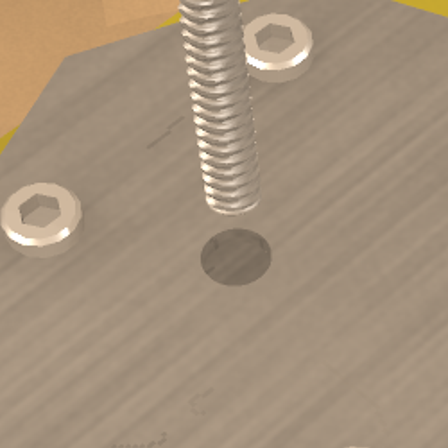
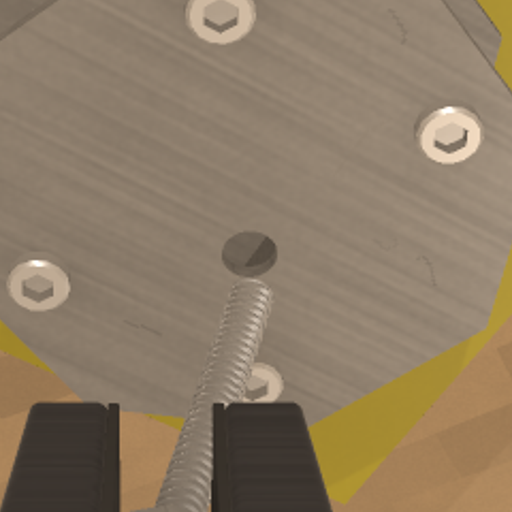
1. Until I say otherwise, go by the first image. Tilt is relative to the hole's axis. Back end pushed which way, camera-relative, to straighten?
Toward the camera.
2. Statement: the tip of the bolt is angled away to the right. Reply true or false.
false
